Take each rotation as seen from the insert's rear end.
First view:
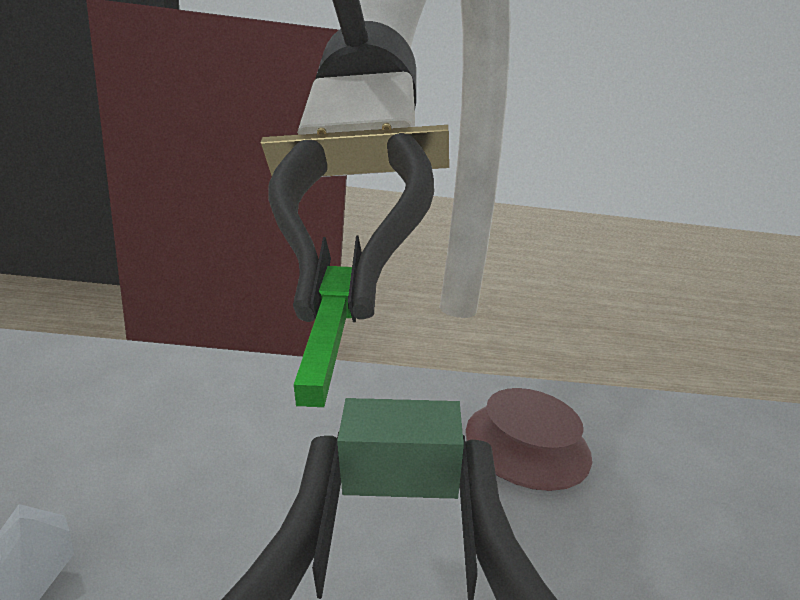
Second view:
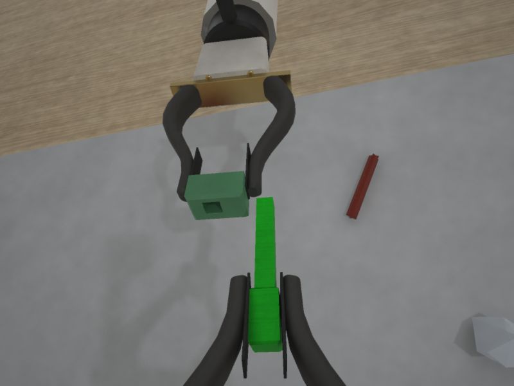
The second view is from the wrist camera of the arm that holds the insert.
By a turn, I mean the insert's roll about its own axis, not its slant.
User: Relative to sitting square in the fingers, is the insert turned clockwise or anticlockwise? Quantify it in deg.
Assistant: 6 degrees anticlockwise
